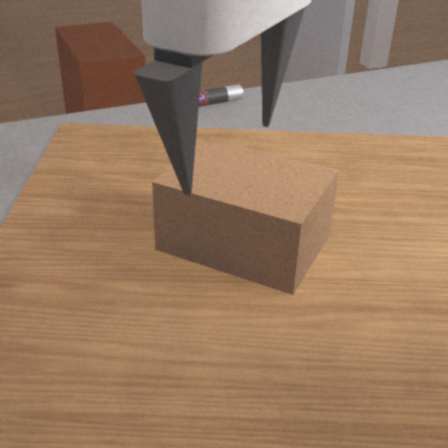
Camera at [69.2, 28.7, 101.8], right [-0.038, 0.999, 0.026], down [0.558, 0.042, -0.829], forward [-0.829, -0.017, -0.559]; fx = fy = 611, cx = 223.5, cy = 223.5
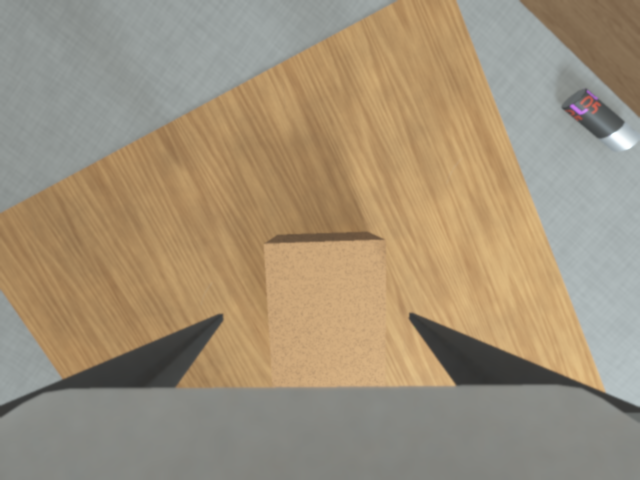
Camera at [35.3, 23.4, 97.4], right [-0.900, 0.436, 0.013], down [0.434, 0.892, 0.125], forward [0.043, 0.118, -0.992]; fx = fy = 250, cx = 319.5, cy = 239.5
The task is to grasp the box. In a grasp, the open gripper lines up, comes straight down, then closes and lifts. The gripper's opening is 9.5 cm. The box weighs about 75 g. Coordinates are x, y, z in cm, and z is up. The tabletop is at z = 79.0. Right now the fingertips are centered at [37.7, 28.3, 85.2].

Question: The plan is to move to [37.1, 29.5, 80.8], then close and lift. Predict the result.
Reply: It's held firmly, and lifts cleanly.

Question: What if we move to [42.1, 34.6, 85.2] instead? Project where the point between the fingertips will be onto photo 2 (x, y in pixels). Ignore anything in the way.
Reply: [295, 448]

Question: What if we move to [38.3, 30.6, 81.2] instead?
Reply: [323, 323]

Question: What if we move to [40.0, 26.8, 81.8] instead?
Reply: [274, 288]

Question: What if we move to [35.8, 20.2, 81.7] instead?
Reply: [287, 164]

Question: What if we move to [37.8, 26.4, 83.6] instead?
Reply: [300, 275]

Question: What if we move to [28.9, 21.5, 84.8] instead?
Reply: [419, 114]

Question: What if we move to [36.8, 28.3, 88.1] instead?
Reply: [337, 337]

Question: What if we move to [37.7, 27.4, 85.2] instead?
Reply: [308, 300]
